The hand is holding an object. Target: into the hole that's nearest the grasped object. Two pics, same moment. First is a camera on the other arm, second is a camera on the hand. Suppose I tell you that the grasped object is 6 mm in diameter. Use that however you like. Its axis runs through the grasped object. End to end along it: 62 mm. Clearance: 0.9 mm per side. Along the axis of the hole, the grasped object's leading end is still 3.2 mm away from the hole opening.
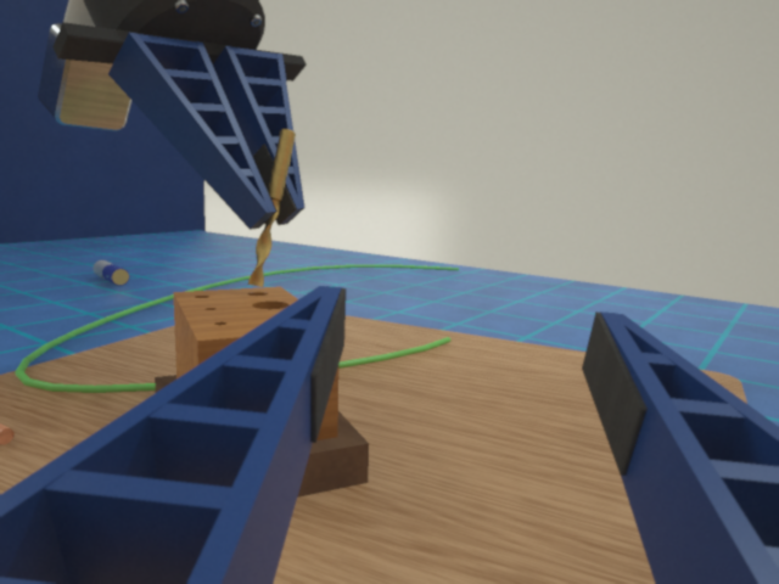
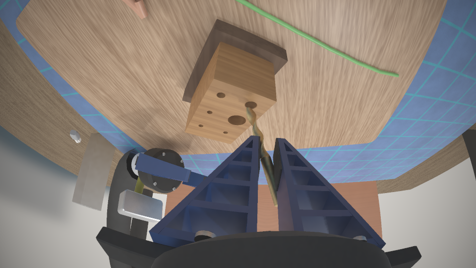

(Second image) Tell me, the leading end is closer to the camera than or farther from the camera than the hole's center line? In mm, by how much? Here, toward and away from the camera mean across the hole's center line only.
Closer, 0.2 mm

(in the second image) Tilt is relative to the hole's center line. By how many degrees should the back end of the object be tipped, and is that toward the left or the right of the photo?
16°, toward the left.

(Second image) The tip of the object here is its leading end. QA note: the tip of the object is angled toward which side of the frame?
Left

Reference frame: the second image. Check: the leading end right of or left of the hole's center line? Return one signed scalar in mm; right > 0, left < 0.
-1.0

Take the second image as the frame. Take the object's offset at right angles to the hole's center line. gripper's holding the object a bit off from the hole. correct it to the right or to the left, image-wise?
to the right

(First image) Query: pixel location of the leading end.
(255, 285)

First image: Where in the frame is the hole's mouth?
(257, 293)

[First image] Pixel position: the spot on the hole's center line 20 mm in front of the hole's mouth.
(257, 242)

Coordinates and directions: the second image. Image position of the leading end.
(249, 109)

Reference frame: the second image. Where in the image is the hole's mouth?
(250, 105)

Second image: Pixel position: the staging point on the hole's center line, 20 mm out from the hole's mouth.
(250, 132)

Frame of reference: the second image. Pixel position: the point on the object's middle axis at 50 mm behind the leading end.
(273, 184)

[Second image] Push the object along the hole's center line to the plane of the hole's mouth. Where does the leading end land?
(249, 105)

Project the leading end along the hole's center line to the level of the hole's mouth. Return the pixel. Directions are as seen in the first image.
(255, 294)

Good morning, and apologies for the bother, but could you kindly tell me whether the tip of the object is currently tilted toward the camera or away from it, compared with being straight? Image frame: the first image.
Toward
